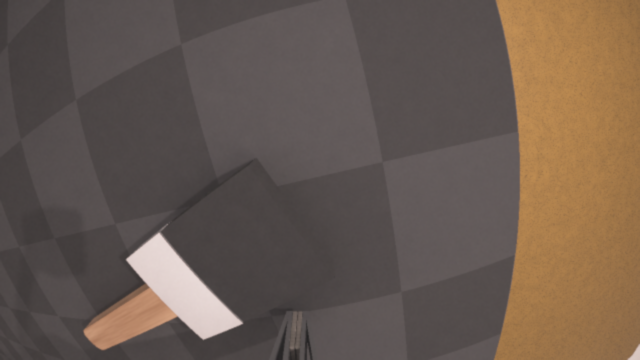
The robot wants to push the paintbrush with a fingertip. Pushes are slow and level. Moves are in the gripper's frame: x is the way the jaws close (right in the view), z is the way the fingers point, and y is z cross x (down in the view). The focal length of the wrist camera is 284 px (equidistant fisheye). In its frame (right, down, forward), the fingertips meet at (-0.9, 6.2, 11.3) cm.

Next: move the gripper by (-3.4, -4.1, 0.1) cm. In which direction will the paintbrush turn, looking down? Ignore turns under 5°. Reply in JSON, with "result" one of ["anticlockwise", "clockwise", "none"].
{"result": "anticlockwise"}

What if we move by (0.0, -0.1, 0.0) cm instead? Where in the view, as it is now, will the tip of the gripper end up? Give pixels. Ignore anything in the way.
(298, 321)
